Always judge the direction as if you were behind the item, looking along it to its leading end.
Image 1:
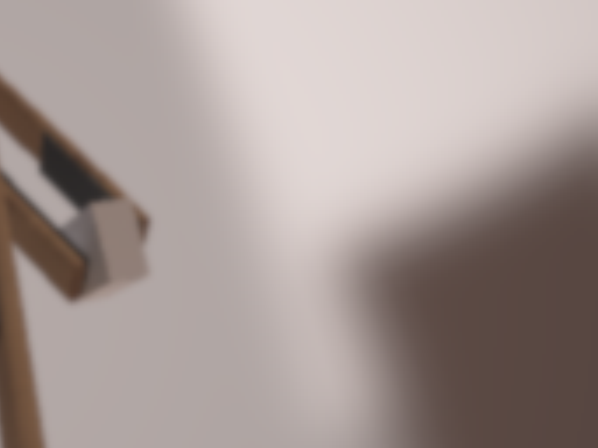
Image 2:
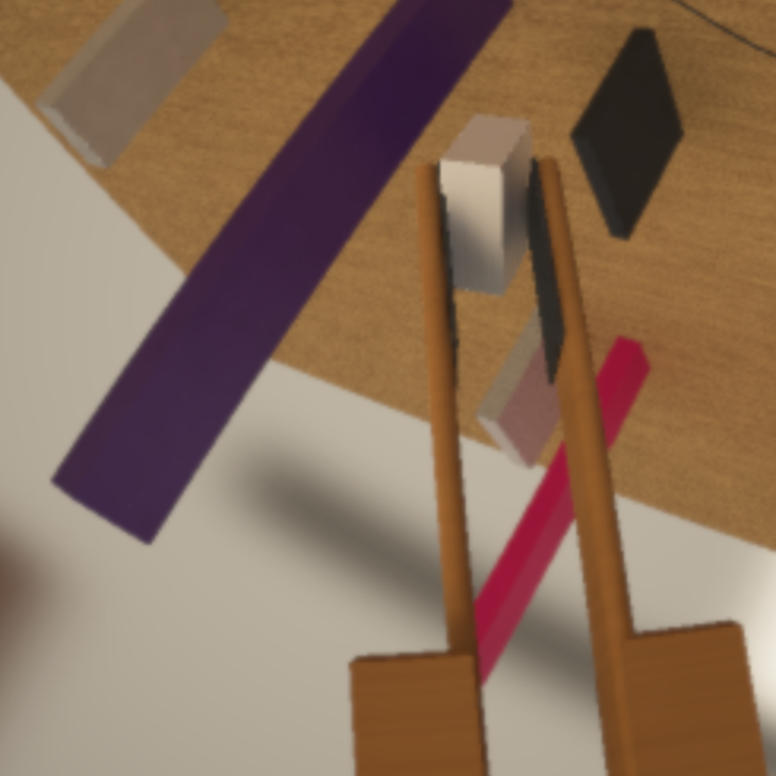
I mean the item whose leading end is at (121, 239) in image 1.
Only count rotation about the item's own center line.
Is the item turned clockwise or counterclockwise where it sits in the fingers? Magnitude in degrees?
Counterclockwise, 23°
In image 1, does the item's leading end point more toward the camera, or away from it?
Toward
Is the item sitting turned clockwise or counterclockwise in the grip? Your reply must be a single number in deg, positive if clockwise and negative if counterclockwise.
-23
